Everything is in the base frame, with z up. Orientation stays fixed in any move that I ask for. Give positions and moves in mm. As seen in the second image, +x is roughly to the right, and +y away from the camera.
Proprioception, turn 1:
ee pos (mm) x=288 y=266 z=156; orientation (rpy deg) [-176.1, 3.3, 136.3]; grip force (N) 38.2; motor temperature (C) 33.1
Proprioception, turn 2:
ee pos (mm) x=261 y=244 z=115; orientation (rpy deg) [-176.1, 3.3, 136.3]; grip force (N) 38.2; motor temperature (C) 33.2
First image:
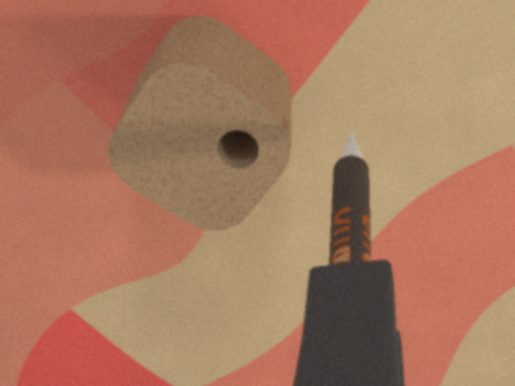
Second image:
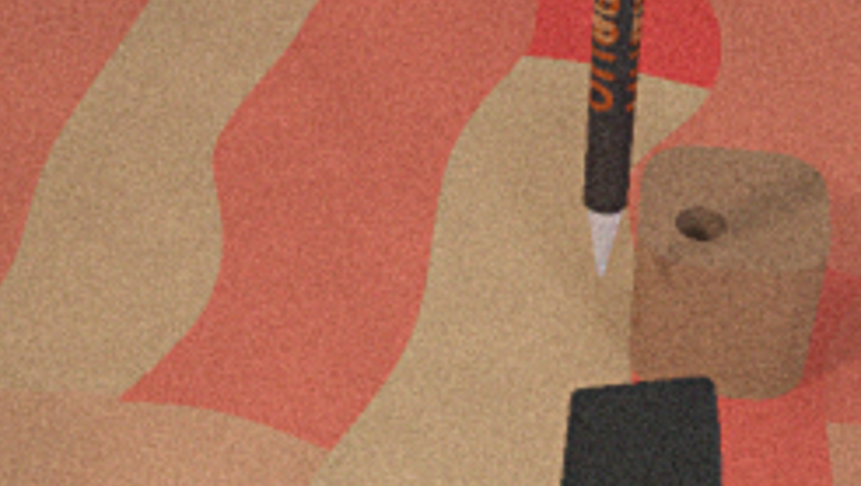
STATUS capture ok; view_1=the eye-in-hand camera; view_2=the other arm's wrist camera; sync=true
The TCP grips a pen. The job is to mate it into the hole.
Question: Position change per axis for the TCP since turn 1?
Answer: x=-27 y=-22 z=-41
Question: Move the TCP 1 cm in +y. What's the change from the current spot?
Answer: x=0 y=10 z=0
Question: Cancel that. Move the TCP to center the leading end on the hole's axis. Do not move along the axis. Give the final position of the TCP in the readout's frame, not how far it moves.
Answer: x=281 y=266 z=115
